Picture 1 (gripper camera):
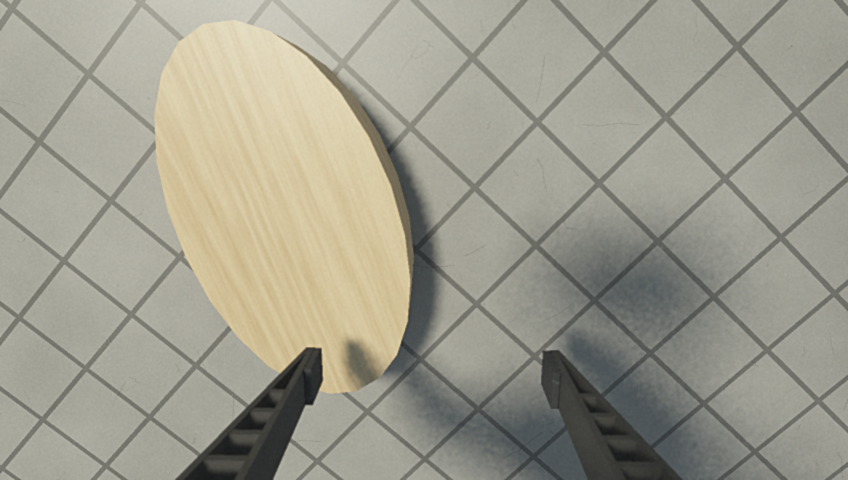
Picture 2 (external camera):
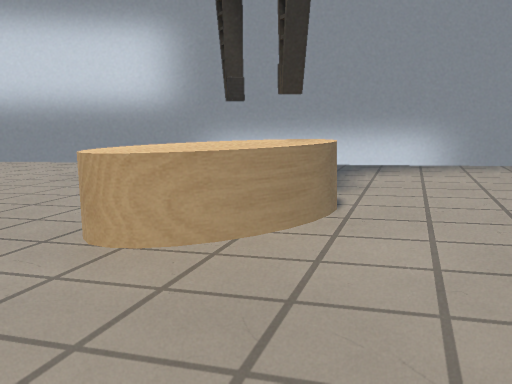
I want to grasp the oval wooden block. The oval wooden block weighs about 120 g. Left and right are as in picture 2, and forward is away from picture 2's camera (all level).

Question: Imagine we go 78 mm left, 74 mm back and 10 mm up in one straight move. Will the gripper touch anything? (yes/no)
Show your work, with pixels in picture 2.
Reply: Path of the gripper's tip: (259, 98) to (52, 63)
Height above the table: 52 mm to 63 mm
Nothing is in the way.
Answer: no
